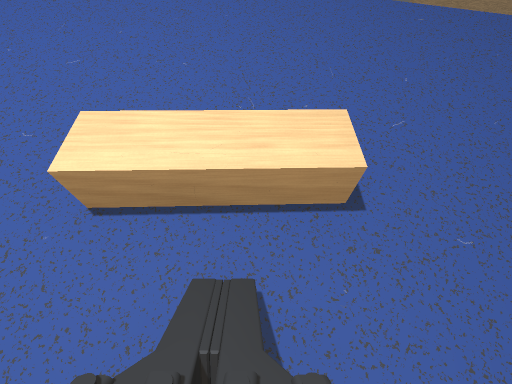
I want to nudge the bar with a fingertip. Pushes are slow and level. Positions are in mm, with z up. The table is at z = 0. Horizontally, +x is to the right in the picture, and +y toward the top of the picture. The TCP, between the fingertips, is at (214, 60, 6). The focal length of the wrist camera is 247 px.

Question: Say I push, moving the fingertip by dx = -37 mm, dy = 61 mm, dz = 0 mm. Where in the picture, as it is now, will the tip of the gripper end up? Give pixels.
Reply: (158, 164)

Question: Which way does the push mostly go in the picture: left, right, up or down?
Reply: up

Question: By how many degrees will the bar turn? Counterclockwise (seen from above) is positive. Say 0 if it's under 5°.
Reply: -24
